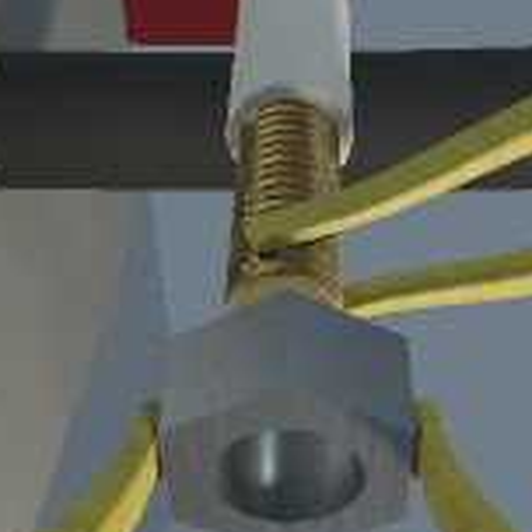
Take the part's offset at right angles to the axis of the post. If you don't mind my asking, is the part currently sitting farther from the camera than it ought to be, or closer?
closer
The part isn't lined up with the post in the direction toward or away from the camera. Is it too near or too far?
Too near
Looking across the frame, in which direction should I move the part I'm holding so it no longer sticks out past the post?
To the left.
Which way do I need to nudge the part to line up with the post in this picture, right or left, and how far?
Left, 2 mm
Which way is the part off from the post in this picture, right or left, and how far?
Right, 2 mm
